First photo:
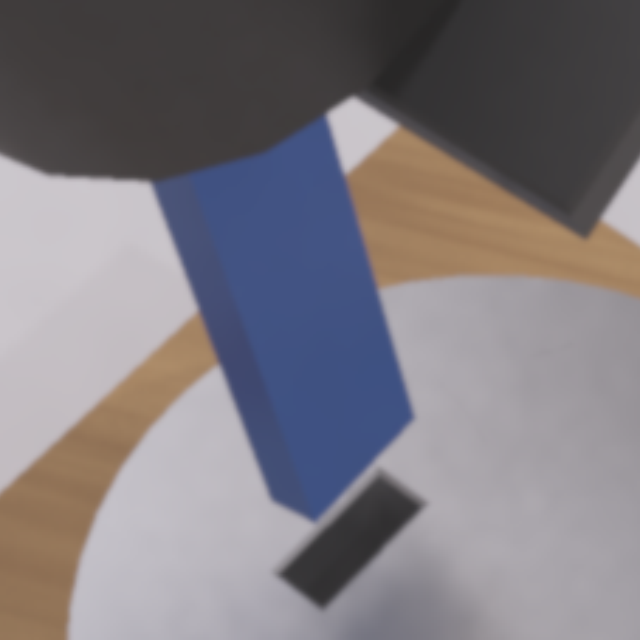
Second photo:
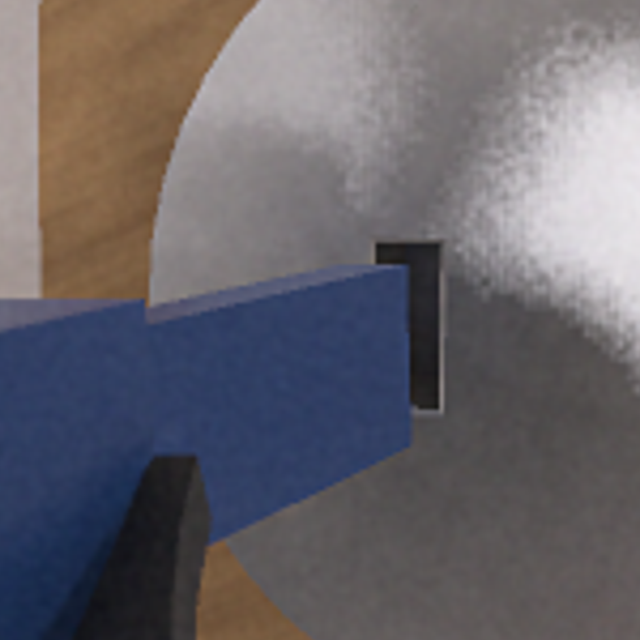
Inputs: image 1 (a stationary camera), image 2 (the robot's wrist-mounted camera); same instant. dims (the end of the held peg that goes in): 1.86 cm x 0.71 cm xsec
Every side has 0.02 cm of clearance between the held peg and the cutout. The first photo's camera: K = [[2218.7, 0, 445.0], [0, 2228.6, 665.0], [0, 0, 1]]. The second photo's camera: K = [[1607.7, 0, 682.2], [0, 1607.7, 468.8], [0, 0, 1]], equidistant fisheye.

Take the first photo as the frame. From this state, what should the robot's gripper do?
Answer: Swing the held peg's back end 10° to the right and 11° toward the viewer, pivoting on its tip. Turn it 2° clockwise, as seen from its back end. Then push it straight in.
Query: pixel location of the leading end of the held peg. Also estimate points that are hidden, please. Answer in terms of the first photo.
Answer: [345, 463]
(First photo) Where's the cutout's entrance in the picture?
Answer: [350, 537]
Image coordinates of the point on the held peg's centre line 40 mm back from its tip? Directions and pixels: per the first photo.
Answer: [259, 206]
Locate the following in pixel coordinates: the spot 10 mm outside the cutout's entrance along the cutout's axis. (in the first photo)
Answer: [347, 495]
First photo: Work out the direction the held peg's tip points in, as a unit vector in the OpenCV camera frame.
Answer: [0.19, 0.59, 0.78]
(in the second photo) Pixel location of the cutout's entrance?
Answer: [406, 327]
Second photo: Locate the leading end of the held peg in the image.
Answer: [380, 353]
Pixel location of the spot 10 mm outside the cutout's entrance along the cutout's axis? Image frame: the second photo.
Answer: [392, 341]
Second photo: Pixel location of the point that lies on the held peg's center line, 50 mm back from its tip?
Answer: [104, 451]
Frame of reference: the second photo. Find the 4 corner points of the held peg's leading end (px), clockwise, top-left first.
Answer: [353, 270], [403, 271], [408, 436], [359, 434]
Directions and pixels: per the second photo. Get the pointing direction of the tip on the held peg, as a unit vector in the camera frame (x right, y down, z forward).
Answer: [0.25, -0.21, 0.95]
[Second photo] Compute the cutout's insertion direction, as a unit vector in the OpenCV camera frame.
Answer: [-0.01, -0.24, 0.97]
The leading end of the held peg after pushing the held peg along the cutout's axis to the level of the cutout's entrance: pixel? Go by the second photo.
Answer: [406, 328]
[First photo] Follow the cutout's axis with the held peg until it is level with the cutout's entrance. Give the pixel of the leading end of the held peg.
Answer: [350, 538]
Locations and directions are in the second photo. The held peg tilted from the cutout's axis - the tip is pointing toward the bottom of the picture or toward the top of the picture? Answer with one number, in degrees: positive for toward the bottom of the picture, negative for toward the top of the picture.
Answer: 1
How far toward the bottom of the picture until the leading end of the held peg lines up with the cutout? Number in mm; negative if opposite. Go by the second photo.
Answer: -0.1
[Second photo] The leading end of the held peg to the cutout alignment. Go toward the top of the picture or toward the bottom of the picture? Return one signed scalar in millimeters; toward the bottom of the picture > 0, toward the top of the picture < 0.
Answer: -0.1
